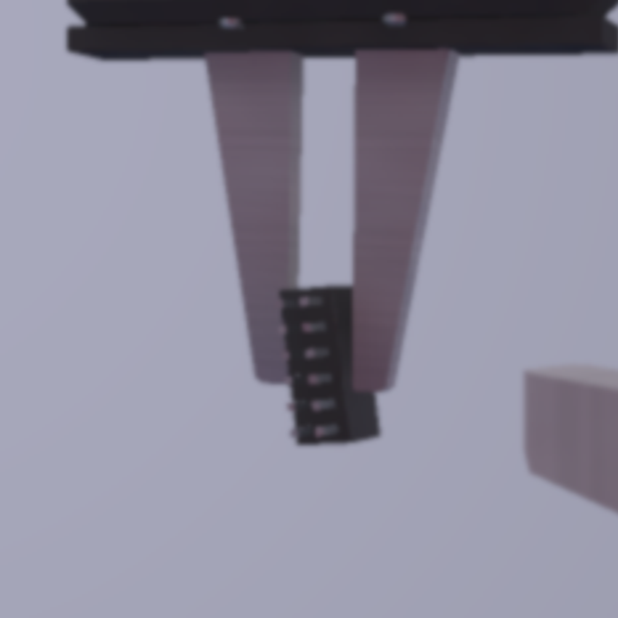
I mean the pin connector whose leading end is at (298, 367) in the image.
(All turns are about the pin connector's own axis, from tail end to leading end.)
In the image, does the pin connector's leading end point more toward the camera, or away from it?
Toward
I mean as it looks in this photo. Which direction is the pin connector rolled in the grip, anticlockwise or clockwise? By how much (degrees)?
Anticlockwise, 8°
